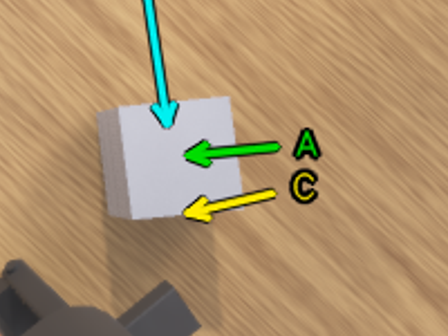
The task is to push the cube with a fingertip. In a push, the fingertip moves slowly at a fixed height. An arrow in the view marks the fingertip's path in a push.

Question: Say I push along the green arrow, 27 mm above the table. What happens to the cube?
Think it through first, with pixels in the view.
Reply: The push goes from (276, 147) to (188, 155).
In the view, it goes mostly left.
The center of mass is at (166, 158). Projected to the push's height, it's at (172, 157).
The push's line passes through the center of mass.
Pushing left, through the center of mass, slides it with almost no turn.
Answer: It slides along with almost no turn.
